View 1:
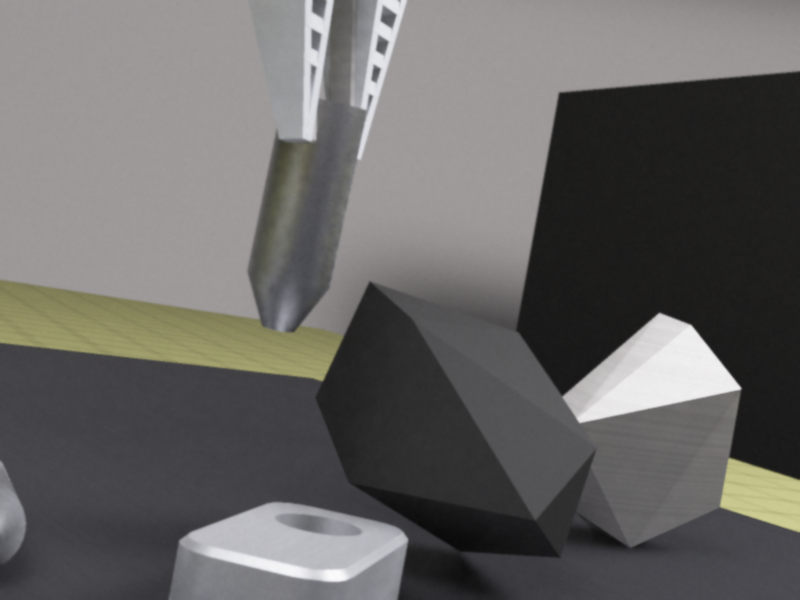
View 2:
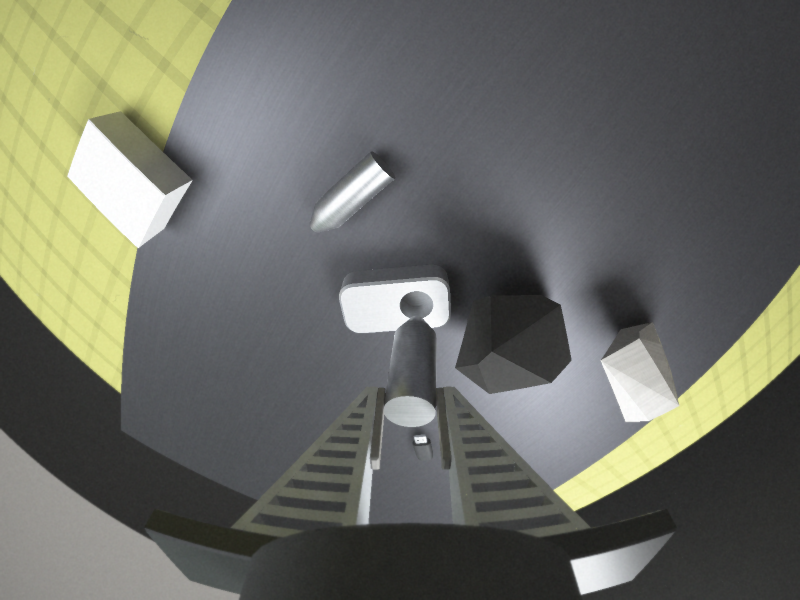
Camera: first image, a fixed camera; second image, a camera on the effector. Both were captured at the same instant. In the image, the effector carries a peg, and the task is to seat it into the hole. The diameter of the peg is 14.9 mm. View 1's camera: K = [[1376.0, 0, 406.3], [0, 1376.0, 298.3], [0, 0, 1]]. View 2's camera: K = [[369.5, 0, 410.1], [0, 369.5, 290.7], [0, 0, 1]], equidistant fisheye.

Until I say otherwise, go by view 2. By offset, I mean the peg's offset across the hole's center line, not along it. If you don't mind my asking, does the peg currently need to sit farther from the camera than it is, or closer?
farther
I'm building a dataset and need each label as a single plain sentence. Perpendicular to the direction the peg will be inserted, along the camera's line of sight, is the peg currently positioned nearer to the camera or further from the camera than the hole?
It is positioned nearer to the camera.
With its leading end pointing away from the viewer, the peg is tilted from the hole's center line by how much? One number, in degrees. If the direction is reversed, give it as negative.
-4
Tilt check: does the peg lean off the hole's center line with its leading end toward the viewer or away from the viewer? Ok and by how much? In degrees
4 deg toward
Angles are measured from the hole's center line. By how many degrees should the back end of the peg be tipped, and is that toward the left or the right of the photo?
4°, toward the right.
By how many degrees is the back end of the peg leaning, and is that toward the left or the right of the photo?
4°, toward the left.
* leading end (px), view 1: (278, 328)
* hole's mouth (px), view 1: (318, 524)
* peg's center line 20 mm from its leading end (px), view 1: (301, 218)
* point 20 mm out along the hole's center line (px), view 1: (338, 412)
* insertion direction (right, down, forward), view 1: [-0.18, 0.98, 0.02]
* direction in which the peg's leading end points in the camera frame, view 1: [-0.21, 0.97, 0.10]
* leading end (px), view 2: (416, 322)
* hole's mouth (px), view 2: (416, 305)
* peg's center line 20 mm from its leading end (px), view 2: (413, 360)
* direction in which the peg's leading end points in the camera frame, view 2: [0.06, -0.57, 0.82]
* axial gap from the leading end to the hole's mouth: 32.3 mm
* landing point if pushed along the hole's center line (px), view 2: (415, 279)
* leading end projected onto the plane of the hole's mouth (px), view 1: (246, 507)
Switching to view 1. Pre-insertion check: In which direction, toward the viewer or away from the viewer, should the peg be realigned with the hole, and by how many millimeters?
Toward the viewer, 4.9 mm
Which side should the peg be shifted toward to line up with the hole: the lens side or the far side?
the lens side
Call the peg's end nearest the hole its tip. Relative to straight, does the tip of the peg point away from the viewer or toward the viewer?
away
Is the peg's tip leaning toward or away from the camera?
It's leaning away from the camera.
